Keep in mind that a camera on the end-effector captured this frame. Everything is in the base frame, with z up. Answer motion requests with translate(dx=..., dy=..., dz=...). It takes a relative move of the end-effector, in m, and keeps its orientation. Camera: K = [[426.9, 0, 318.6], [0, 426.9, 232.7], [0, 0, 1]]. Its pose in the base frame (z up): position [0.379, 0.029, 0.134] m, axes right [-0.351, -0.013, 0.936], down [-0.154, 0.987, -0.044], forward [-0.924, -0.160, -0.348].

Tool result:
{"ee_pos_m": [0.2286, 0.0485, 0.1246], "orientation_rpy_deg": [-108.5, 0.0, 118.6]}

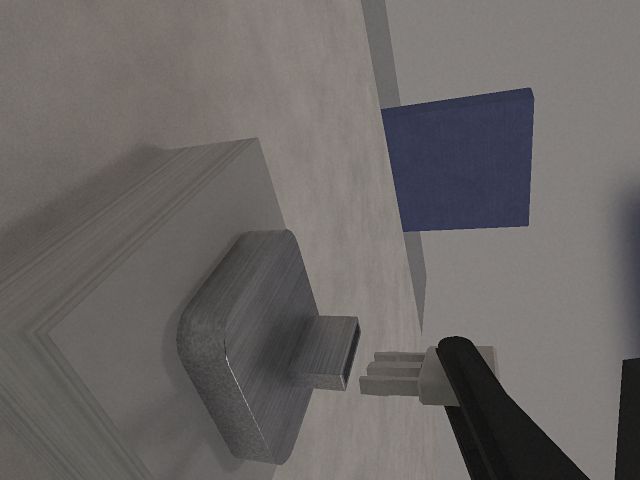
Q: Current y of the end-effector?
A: 0.0485 m
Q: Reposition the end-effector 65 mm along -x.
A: translate(dx=-0.0650, dy=0.0000, dz=0.0000)
